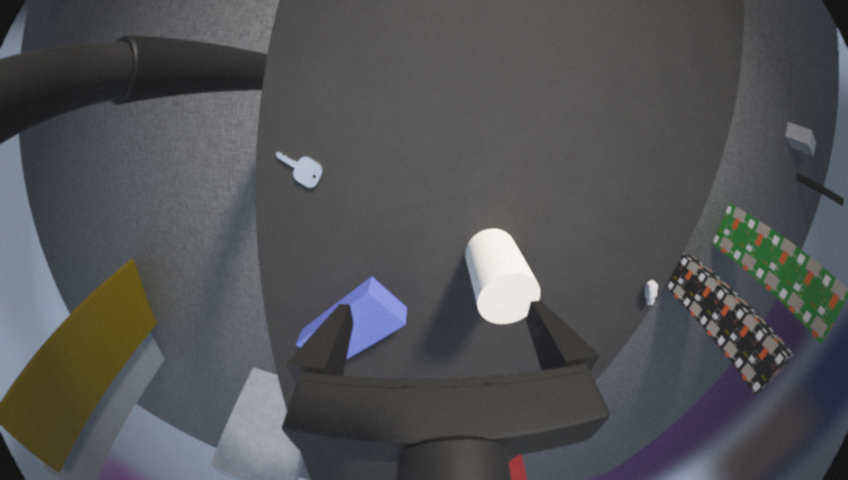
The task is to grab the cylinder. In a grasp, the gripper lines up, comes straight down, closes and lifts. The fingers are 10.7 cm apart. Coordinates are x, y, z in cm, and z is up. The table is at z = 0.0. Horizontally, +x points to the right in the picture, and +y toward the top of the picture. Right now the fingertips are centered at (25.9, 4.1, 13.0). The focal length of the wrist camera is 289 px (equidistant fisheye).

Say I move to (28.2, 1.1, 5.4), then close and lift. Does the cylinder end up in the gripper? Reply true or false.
false

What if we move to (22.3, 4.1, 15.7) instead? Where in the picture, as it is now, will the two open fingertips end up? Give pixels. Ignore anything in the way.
(281, 340) and (476, 346)

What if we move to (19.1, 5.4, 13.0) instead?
(248, 291) and (414, 296)

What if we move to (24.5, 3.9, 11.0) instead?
(337, 295) and (497, 294)

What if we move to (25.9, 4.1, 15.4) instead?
(343, 341) and (539, 337)
